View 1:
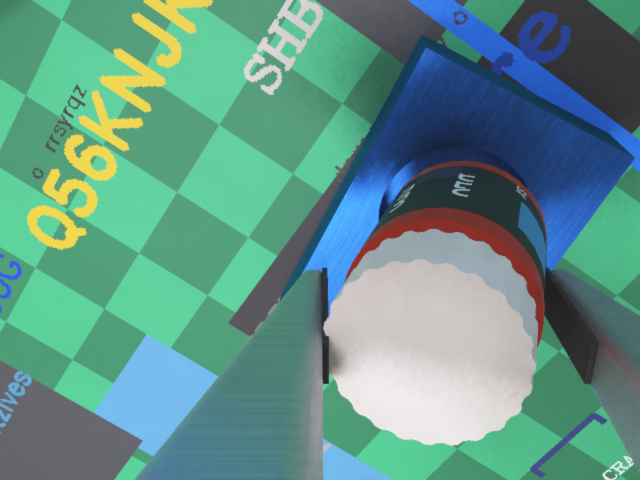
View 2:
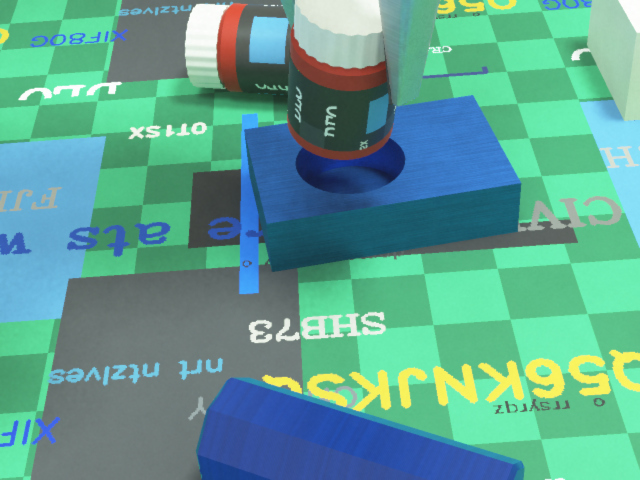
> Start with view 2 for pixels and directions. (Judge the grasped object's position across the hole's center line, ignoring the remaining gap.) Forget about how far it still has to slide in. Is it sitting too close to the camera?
Yes
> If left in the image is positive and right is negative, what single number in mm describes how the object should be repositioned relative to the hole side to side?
-3 mm
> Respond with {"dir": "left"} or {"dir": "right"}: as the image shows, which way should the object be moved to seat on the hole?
{"dir": "right"}
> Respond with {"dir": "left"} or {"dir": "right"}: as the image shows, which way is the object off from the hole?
{"dir": "left"}
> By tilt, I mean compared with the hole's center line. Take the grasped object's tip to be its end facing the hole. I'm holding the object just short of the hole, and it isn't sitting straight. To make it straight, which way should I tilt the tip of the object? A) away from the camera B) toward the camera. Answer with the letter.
B
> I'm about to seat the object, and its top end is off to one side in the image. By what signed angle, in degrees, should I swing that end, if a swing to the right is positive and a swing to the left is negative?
-6°
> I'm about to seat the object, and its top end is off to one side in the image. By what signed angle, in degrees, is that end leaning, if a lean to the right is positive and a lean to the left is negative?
6°
